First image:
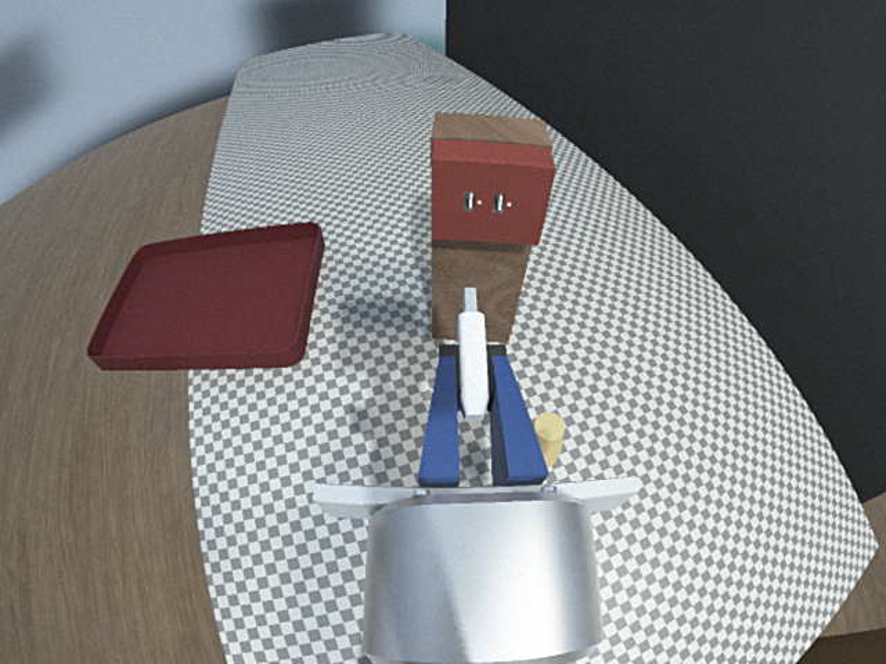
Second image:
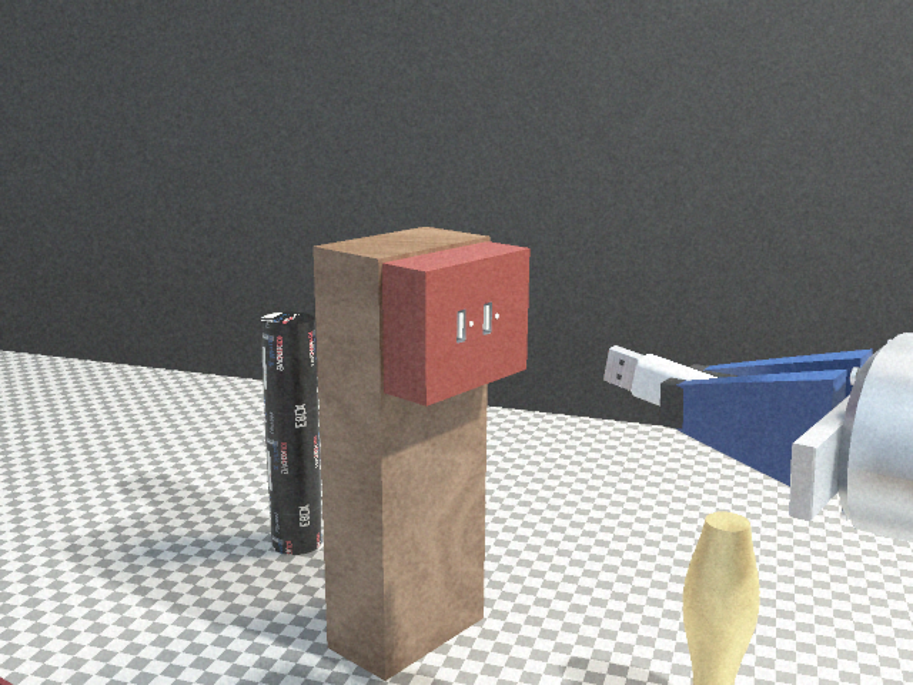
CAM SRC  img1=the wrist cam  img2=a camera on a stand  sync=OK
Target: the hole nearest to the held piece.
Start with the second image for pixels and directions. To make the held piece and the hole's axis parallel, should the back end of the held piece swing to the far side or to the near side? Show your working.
Tip at (609, 362)
10 mm back along its center line: (634, 372)
If it were straight, that would be at (634, 368)
The difference has a component of 1.5 px to the far side
At about 1.46 px/mm, that's 1.5 / 1.46 = 1.0 mm
Its back end leans asin(1.0 / 10) = 6° that way, so its tip points to the near side
So: Near side
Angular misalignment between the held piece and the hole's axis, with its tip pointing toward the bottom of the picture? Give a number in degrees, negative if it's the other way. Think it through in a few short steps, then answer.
Tip at (609, 362)
10 mm back along its center line: (634, 372)
If it were straight, that would be at (634, 368)
The difference has a component of 3.4 px toward the bottom of the picture
At about 2.99 px/mm, that's 3.4 / 2.99 = 1.1 mm
Its back end leans asin(1.1 / 10) = 6° that way, so its tip points toward the top of the picture
So: -6
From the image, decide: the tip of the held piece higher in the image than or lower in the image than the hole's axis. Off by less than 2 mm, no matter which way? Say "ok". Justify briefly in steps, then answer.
Tip at (609, 362), hole at (461, 326)
Gap along the axis ≈ 66.4 mm
Pushed straight in, it lands at (462, 327)
Its miss has a component of 1.3 px toward the bottom of the picture
Scale that way ≈ 2.61 px/mm
Offset = 1.3 / 2.61 = 0.5 mm
So: ok
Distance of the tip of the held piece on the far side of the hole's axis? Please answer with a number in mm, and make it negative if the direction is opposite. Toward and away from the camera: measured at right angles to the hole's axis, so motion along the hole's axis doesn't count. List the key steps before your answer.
The second image: tip at (609, 362), hole at (461, 326)
The first image: tip at (469, 295), hole at (469, 201)
Let g be the gap along the axis, d the offset away from the second image's camera, and s the offset downward in the second image
s ≈ 0.5 mm
In the second image it looks 51.9 mm out along the axis: 0.78 g + 0.63 d = 51.9
In the first image it looks 0.4 mm across the axis (right is positive): 0.92 d - 0.39 s = 0.4
Solving: g = 66.0 mm, d = 0.6 mm
So: 0.6
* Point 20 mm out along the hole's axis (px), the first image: (469, 224)
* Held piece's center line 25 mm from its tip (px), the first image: (471, 350)
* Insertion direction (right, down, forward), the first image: [0.06, -0.81, 0.59]
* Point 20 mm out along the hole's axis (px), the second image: (502, 335)
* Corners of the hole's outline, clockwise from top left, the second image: (457, 311), (466, 308), (465, 340), (456, 343)
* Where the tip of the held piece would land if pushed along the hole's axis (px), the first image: (469, 202)
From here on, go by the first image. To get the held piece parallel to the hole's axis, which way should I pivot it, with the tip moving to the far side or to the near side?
Far side
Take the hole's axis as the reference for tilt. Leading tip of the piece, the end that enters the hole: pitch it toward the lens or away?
Away
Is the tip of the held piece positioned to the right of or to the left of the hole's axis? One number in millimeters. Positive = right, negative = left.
0.4
